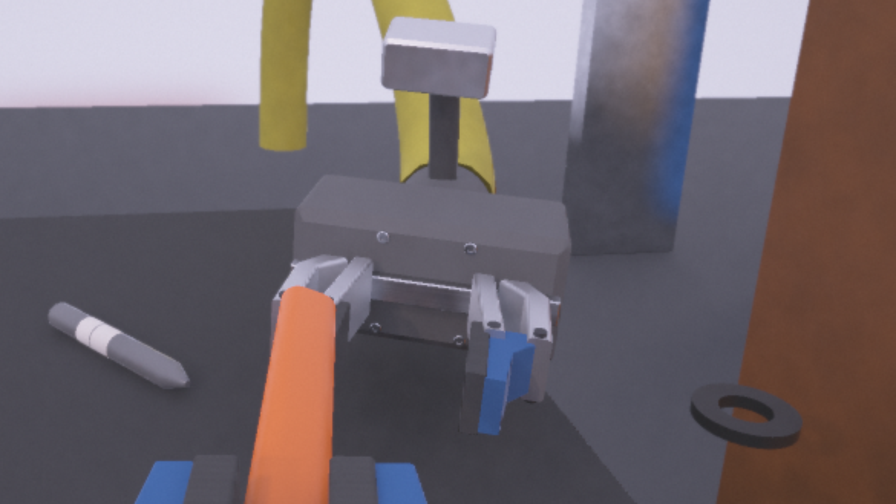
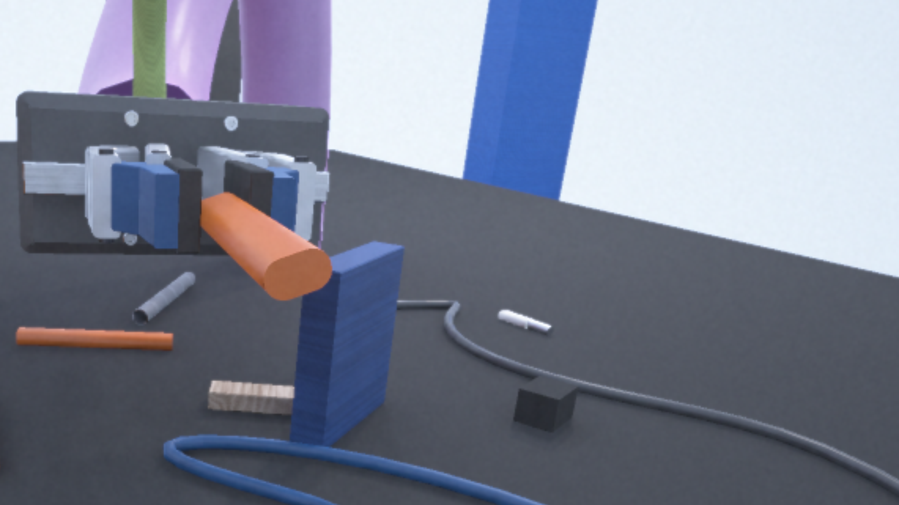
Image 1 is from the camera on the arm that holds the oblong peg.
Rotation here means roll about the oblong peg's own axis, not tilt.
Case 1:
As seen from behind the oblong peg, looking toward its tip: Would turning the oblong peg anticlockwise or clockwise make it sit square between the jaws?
anticlockwise
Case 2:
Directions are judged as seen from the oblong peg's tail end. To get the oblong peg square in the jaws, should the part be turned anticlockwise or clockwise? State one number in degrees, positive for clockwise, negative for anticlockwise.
-20
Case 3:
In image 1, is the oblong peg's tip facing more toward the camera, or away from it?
away
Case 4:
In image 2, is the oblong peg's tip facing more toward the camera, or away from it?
toward
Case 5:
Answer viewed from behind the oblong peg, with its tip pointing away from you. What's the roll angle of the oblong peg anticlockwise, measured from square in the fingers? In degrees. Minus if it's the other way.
-20
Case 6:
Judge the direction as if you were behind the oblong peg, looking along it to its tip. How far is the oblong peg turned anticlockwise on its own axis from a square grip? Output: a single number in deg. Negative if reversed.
-20
